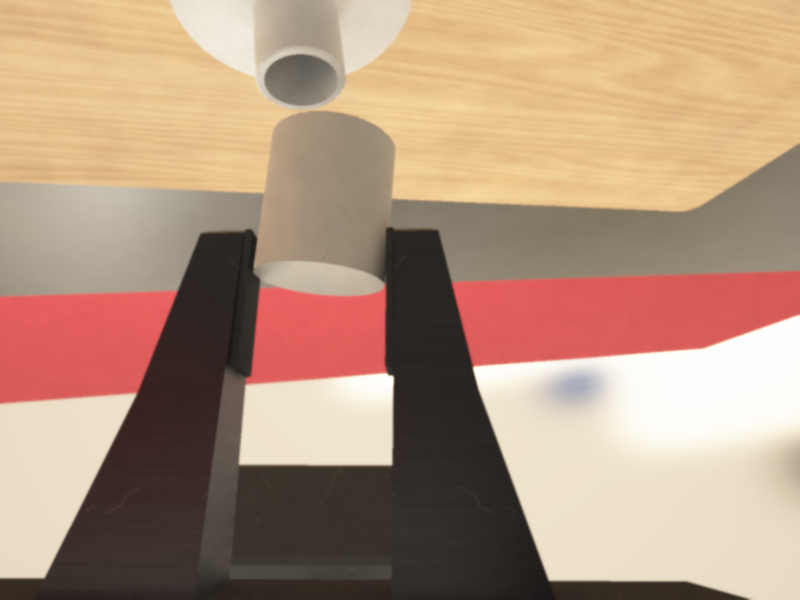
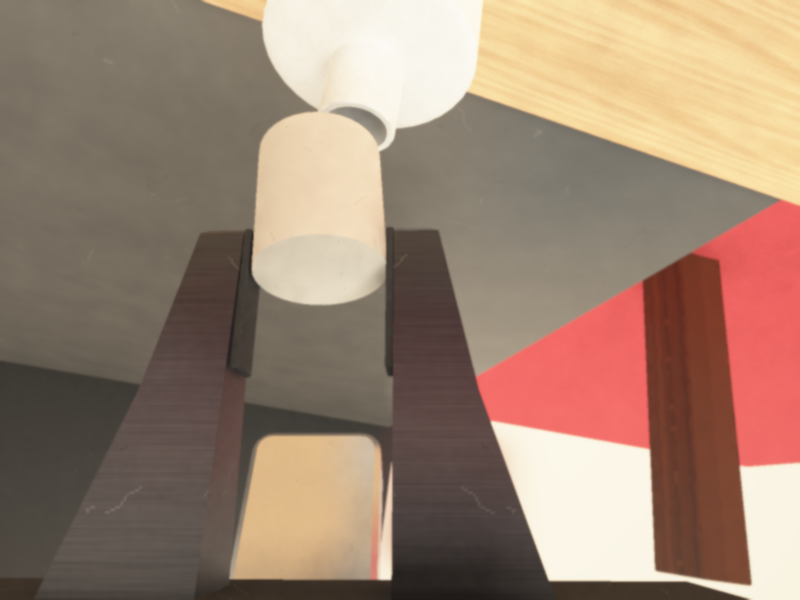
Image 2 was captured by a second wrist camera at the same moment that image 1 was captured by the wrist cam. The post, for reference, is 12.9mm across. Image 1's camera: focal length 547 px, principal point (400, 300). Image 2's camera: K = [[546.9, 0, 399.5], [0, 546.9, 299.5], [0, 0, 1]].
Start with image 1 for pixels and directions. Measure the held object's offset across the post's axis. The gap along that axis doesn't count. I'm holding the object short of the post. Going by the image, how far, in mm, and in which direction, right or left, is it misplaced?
3.9 mm, right
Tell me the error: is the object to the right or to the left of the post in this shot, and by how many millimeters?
To the right, 3.9 millimeters
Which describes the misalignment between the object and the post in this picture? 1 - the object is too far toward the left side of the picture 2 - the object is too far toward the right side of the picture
2
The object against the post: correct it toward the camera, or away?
toward the camera
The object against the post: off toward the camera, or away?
away
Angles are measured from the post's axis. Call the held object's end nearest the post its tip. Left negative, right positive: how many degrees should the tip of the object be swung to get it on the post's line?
-11.0°
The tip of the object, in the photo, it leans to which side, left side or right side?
right
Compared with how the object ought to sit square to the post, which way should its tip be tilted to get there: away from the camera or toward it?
Away from the camera
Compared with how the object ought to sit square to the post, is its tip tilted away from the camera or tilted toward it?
Toward it
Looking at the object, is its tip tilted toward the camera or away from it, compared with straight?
toward
